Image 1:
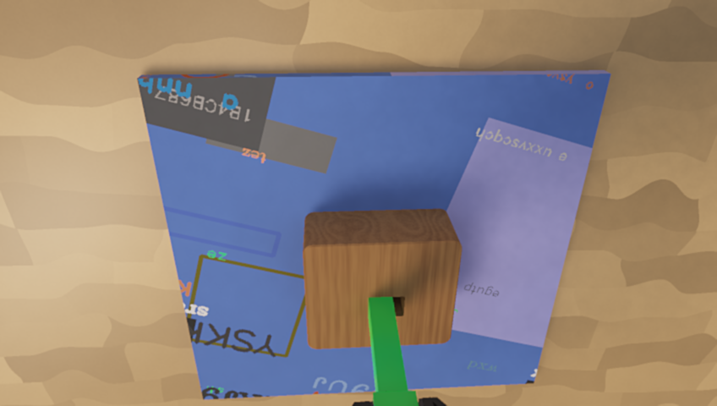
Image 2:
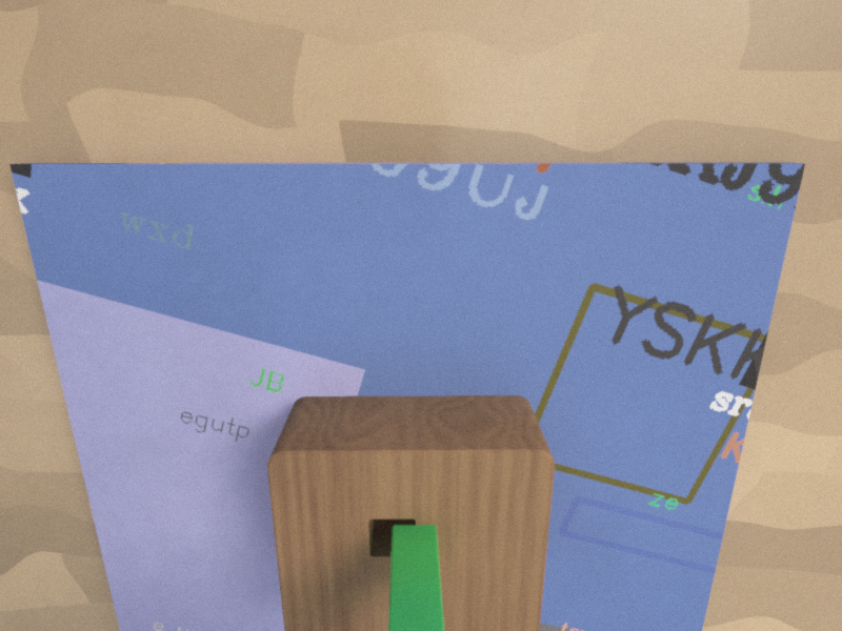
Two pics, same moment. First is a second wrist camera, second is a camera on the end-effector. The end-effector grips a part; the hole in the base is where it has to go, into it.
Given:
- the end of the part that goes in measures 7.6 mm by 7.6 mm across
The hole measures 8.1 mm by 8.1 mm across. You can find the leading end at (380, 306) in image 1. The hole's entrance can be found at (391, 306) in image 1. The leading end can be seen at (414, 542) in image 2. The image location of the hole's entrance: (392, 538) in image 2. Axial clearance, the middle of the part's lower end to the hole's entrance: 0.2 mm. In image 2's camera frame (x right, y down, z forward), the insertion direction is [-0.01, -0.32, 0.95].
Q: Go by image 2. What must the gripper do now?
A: Shift the part 4 mm to the left and 1 mm nearer to the camera. Then push it straight in.

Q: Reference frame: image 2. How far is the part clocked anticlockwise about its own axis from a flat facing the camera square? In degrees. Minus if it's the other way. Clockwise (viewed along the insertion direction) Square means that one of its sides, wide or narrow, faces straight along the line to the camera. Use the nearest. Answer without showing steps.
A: -0.7

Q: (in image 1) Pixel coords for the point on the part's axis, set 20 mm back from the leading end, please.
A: (386, 353)

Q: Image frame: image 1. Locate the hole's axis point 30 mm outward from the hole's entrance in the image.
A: (405, 381)

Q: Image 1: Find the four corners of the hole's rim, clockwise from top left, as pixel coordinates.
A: (379, 297), (405, 296), (403, 316), (378, 317)

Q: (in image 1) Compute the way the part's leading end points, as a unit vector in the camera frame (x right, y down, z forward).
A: [-0.05, -0.49, 0.87]

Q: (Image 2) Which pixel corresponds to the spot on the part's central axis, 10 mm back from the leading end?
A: (415, 587)

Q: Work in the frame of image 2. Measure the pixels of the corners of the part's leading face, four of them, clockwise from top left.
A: (392, 524), (436, 524), (436, 559), (392, 560)

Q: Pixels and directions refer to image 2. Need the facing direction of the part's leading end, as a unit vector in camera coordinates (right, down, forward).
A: [-0.02, -0.31, 0.95]

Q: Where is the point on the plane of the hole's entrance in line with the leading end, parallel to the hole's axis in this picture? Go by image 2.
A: (414, 541)

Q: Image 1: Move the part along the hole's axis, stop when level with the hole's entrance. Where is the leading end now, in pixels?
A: (380, 305)
